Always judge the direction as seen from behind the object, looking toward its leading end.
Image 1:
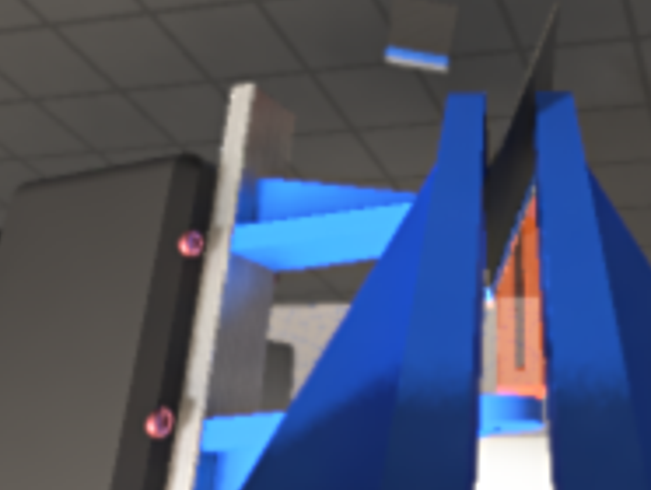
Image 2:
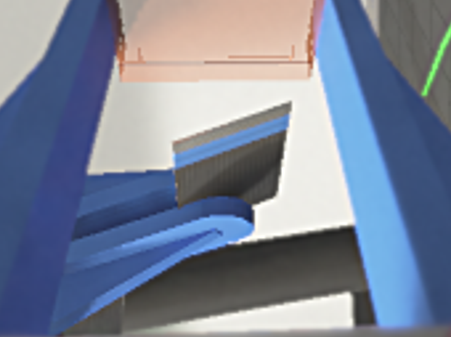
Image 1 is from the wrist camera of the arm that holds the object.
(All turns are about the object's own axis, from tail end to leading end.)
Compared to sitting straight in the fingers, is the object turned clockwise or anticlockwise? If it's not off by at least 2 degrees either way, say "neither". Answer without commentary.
Clockwise
